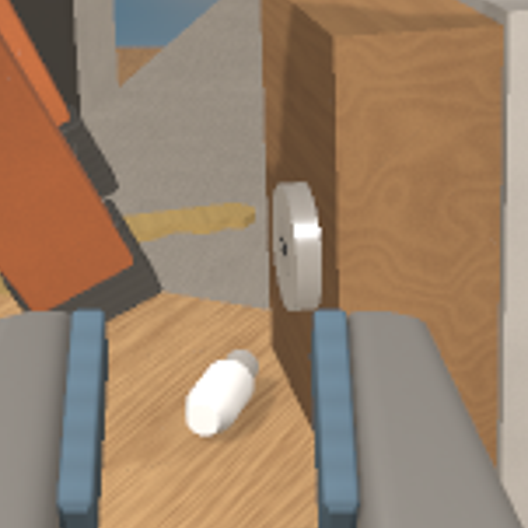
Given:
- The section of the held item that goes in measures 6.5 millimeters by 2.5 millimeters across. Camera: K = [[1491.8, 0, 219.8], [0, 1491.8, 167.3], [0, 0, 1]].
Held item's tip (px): x=254, y=214
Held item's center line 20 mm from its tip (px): x=155, y=226
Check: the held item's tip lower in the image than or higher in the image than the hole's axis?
Higher
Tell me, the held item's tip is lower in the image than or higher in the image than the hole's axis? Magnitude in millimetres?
Higher, 7 mm
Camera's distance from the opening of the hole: 30.1 cm
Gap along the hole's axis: 7 mm
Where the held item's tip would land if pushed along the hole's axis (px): x=286, y=211
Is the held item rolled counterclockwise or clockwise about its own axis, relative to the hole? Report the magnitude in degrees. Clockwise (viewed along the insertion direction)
Unclear from this view: somewhere between 49.0° clockwise and 1.0° counterclockwise. A closer look or another angle would help.
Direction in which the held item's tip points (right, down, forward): [0.96, -0.11, 0.25]
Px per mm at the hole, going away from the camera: 0.9
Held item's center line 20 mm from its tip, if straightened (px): x=153, y=223
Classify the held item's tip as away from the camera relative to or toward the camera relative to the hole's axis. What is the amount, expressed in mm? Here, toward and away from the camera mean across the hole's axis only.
Hard to tell from this view: somewhere between 22 mm toward and 5 mm toward. A closer look or another angle would help.
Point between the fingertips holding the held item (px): x=83, y=255
